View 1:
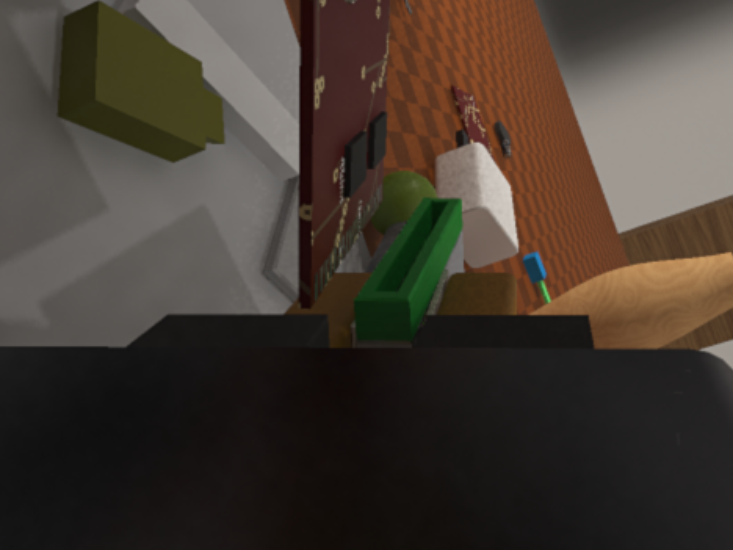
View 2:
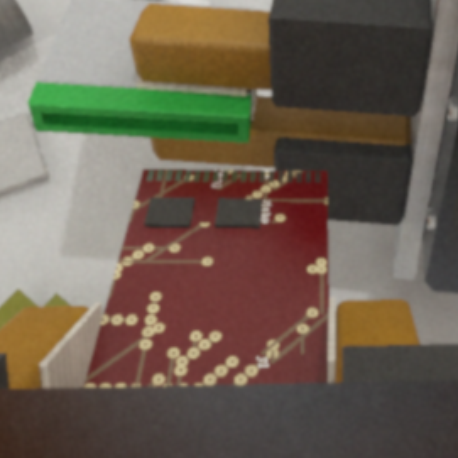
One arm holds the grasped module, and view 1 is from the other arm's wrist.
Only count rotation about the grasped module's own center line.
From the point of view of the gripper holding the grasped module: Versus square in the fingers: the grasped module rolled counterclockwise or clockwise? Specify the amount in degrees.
3° clockwise
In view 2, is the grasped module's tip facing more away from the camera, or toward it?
away
